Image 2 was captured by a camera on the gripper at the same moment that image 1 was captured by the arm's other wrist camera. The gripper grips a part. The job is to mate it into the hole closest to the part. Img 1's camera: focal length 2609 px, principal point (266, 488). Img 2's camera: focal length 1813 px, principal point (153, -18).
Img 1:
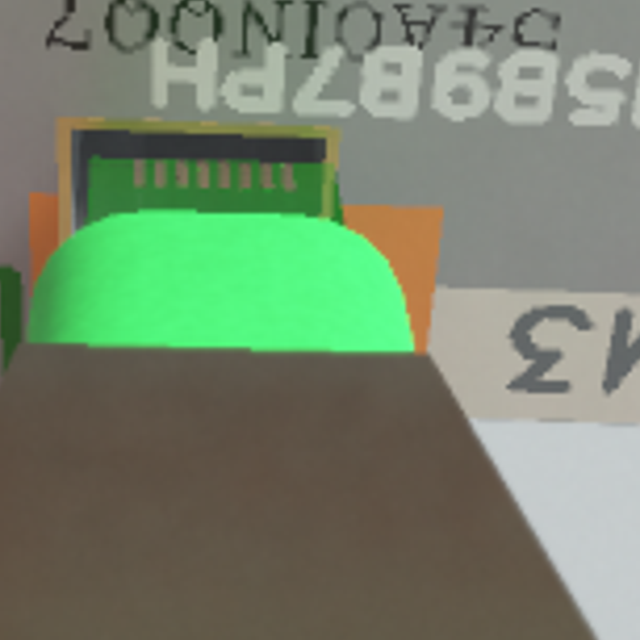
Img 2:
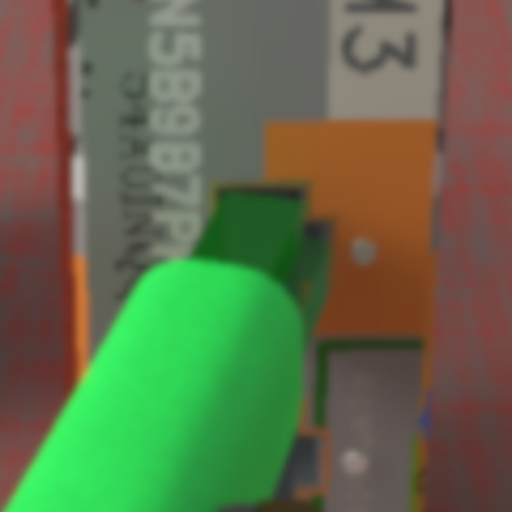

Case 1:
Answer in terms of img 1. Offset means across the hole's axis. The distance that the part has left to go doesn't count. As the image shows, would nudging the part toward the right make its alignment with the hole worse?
Yes
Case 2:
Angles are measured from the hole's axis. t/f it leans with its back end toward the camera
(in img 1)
true
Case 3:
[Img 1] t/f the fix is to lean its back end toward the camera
false
